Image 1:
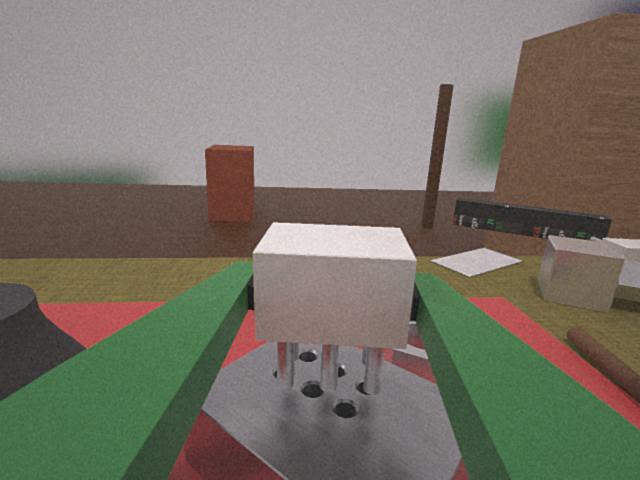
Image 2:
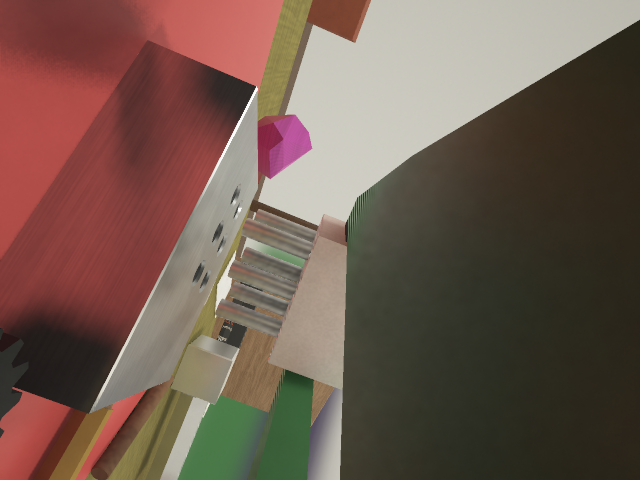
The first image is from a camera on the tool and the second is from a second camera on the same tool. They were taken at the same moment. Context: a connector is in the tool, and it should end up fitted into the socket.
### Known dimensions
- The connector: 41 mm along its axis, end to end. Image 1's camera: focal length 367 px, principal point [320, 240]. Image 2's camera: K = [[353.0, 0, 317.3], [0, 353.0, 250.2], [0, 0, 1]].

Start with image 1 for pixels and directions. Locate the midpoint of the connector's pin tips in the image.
[329, 372]
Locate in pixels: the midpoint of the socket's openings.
[324, 379]
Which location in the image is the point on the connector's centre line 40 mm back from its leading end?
[334, 242]
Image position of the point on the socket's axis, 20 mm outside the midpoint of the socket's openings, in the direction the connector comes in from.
[328, 323]
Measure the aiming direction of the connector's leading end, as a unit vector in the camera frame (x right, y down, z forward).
[-0.03, 0.95, 0.31]
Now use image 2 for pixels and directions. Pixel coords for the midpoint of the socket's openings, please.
[220, 239]
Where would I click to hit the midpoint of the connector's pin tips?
[238, 260]
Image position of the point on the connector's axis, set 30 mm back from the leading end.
[338, 299]
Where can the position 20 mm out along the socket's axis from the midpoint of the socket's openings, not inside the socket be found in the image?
[284, 264]
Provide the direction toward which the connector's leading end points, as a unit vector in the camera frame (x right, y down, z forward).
[-0.93, -0.36, -0.05]
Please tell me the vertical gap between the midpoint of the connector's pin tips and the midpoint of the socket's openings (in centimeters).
0.8 cm
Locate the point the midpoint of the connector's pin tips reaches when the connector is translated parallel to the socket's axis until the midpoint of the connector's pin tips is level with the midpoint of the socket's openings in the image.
[211, 250]
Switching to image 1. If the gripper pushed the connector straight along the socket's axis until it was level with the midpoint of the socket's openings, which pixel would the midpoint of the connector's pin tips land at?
[328, 394]
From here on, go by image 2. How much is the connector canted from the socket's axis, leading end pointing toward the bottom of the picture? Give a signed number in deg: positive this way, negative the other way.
+1
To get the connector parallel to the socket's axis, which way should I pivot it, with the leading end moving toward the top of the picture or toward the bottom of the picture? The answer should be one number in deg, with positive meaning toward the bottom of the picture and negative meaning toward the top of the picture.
-1
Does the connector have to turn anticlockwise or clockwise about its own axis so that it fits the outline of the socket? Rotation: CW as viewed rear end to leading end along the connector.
clockwise
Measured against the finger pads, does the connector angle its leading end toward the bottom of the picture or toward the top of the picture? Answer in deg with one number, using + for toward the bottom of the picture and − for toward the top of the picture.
+1
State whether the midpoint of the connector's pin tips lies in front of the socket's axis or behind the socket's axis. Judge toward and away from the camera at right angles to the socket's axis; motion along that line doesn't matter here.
in front
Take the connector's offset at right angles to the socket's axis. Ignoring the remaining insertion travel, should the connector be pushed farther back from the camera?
Yes.
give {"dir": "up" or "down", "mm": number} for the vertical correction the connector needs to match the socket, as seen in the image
{"dir": "up", "mm": 4}
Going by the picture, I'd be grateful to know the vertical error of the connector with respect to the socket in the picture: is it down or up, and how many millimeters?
Down, 4 mm
